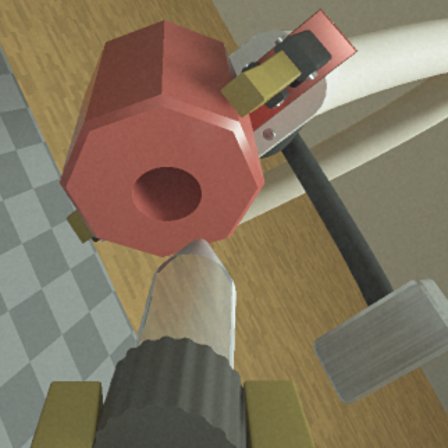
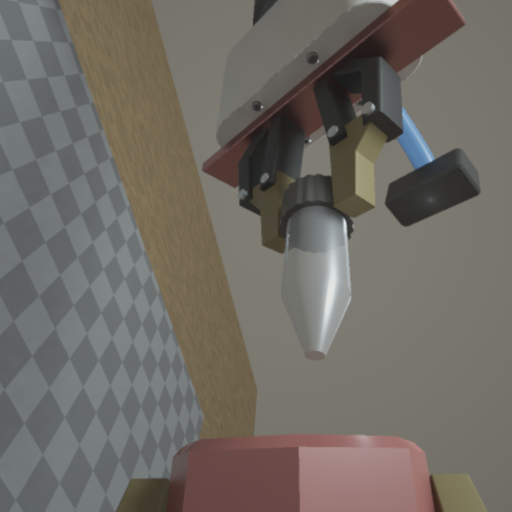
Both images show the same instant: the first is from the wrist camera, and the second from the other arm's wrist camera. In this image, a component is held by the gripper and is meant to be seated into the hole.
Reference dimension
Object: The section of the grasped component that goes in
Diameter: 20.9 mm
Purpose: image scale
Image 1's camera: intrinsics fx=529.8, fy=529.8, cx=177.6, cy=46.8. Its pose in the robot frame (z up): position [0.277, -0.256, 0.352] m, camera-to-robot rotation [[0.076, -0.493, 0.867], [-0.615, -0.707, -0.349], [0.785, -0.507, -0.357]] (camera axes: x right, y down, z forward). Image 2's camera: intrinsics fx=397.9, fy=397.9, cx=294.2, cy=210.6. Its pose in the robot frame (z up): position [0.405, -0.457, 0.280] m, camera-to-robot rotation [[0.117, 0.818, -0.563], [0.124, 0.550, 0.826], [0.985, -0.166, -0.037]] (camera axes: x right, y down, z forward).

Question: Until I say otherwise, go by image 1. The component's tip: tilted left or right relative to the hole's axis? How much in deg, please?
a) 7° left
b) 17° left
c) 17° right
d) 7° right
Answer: d
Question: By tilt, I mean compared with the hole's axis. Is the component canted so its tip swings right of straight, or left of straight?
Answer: Right
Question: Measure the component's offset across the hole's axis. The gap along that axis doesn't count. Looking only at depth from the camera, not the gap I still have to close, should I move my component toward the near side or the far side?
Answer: Toward the near side.
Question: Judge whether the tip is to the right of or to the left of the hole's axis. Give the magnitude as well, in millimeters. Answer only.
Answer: Right, 9.2 mm
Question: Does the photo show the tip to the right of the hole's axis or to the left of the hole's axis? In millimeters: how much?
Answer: Right, 9.2 mm
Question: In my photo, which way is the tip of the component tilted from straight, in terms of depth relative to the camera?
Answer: Away from the camera
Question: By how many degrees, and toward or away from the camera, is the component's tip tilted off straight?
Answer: 13 degrees, away from the camera.
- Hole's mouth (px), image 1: [167, 194]
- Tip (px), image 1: [199, 246]
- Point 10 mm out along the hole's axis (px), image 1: [166, 218]
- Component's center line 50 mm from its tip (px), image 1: [176, 404]
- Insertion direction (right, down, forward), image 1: [-0.01, -0.44, 0.90]
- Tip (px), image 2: [315, 355]
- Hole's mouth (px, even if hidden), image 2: [295, 443]
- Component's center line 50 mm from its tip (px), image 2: [316, 223]
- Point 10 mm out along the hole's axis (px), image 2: [294, 399]
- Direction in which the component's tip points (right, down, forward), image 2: [-0.05, 0.67, -0.74]
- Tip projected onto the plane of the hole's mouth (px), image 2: [318, 440]
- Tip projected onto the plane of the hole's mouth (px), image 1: [196, 198]
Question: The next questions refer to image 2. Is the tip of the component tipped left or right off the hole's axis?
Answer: Left
